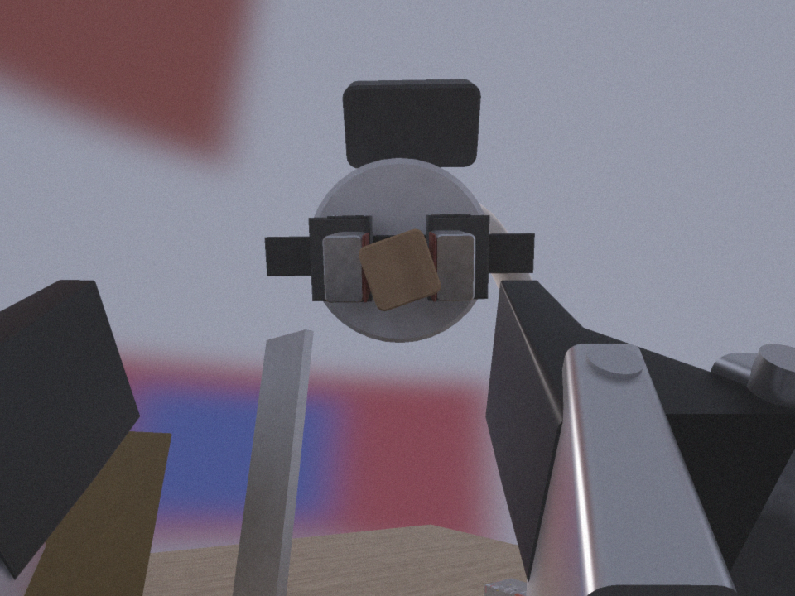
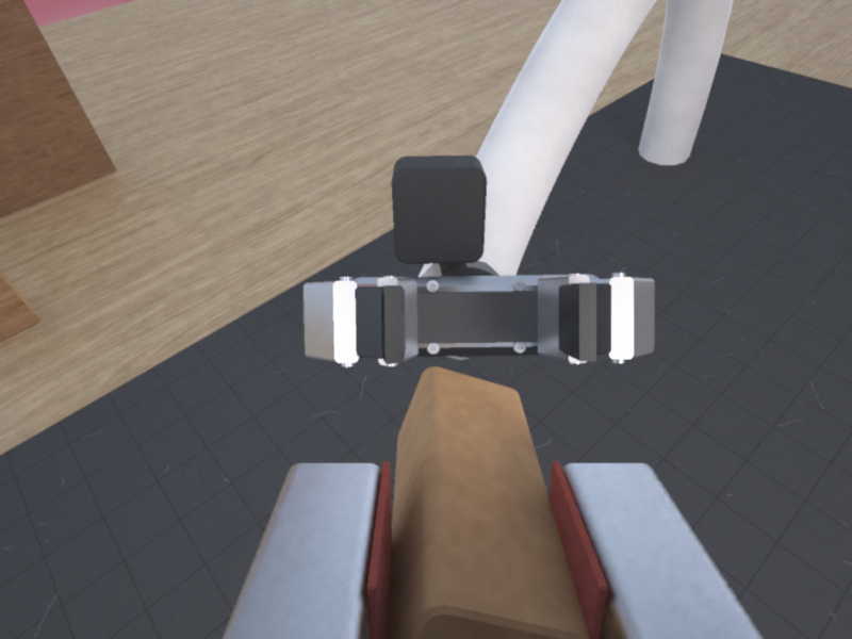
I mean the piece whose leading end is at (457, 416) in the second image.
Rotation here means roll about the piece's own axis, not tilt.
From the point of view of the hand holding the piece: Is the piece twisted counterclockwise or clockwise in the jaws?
Clockwise
